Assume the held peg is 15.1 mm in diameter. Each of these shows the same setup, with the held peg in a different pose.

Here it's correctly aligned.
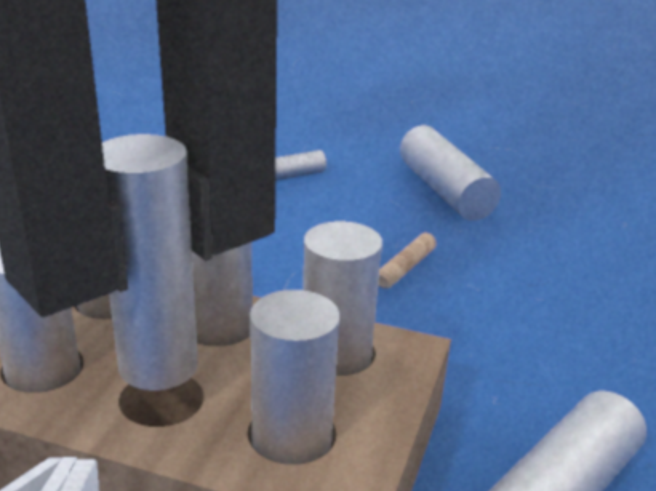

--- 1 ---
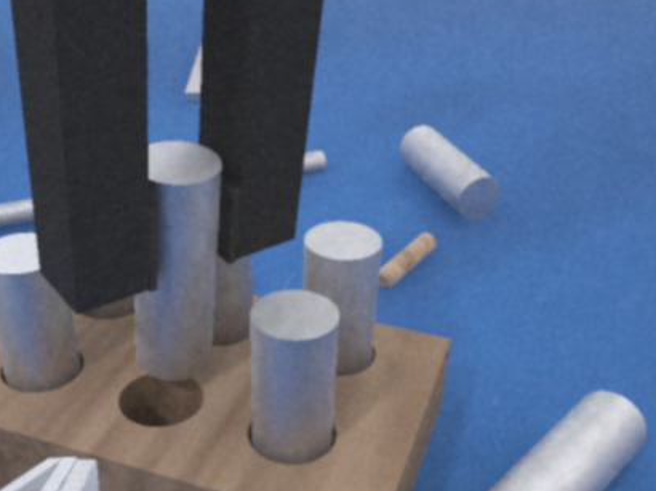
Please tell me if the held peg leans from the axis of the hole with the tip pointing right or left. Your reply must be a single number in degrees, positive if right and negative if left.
-4
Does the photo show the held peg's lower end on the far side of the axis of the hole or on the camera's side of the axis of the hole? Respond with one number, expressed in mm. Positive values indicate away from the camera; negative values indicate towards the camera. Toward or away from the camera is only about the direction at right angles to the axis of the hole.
7.5
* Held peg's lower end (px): (173,354)
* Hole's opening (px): (161,398)
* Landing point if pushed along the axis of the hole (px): (175,373)
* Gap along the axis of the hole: 4.8 mm

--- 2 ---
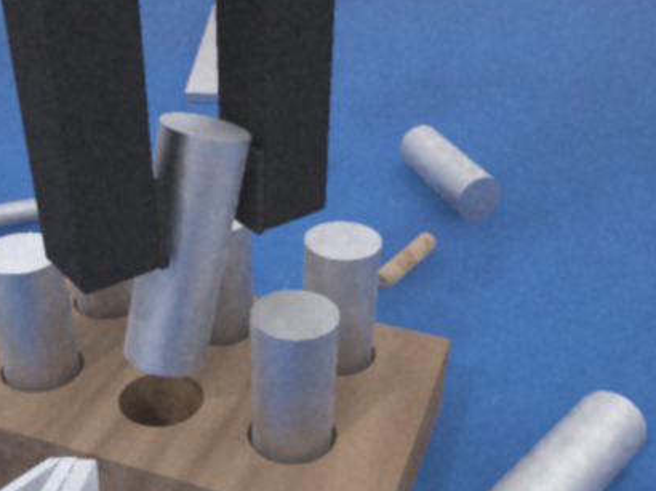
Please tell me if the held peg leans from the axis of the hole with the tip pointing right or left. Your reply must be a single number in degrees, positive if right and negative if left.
-13
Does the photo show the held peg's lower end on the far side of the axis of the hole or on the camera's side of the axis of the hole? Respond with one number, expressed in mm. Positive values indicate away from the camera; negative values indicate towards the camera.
-3.0
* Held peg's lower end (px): (164,355)
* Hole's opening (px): (161,398)
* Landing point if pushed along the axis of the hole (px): (169,407)
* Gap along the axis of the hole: 12.8 mm

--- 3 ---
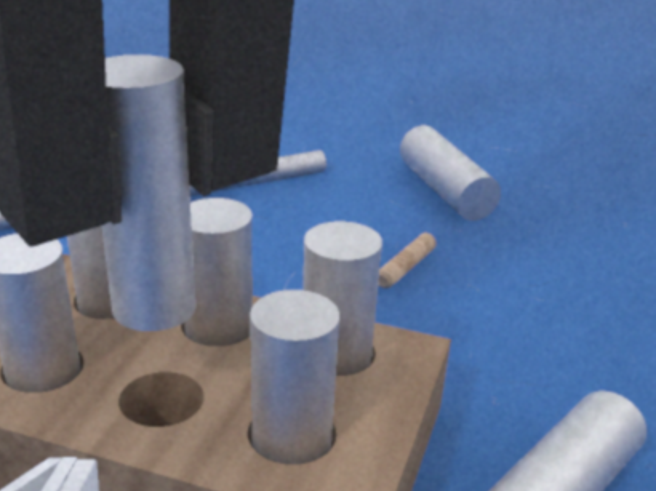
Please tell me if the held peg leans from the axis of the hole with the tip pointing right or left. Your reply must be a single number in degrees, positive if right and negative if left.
0
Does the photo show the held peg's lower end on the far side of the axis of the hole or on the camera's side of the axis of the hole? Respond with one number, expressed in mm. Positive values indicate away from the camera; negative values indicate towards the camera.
-0.3
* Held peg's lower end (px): (154,307)
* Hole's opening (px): (161,398)
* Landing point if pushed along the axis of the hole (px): (162,399)
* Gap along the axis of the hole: 21.9 mm

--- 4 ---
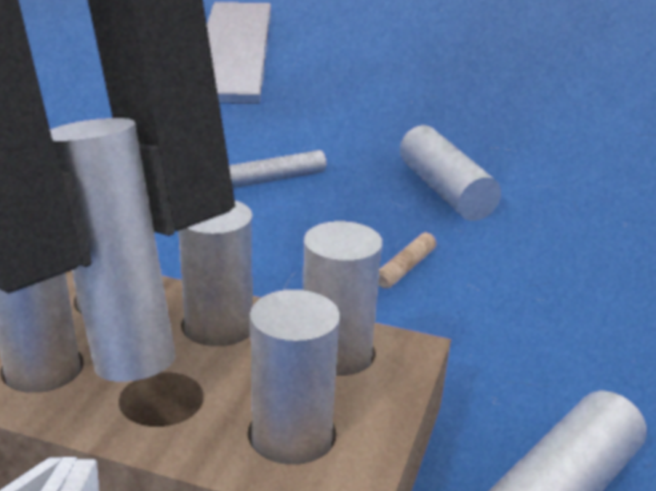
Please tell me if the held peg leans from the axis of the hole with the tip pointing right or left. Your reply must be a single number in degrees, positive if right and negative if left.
5
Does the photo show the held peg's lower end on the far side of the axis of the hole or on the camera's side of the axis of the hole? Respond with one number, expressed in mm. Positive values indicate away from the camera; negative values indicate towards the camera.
-2.0
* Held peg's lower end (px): (135,361)
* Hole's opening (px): (161,398)
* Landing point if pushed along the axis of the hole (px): (140,407)
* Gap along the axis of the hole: 11.4 mm

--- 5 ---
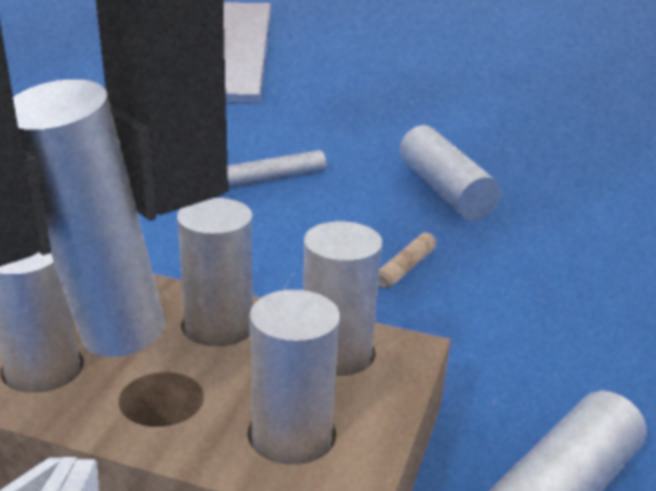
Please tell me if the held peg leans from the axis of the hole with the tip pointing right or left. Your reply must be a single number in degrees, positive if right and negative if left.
8
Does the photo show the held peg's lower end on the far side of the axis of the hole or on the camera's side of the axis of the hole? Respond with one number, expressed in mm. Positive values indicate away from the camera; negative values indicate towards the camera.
-4.0
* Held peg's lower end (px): (123,327)
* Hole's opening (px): (161,398)
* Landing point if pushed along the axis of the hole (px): (133,415)
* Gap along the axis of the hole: 20.7 mm

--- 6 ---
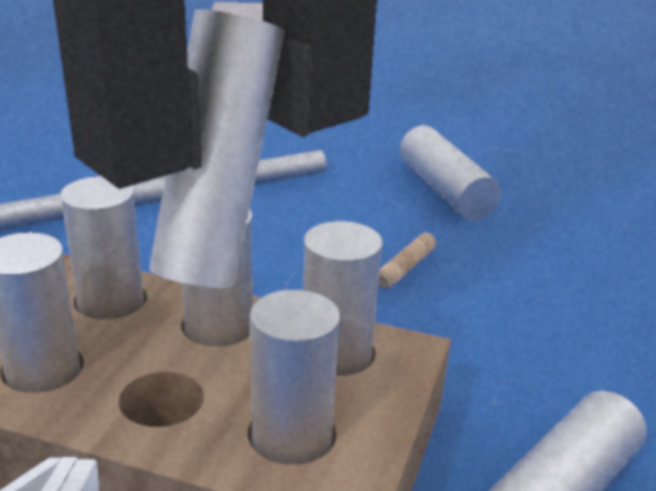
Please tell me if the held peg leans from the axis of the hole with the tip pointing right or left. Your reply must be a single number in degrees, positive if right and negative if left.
-14
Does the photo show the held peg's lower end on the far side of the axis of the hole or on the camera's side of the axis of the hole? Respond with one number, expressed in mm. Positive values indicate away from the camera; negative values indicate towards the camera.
-2.8
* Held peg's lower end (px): (192,276)
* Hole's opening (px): (161,398)
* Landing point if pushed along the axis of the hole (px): (199,404)
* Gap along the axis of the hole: 29.5 mm
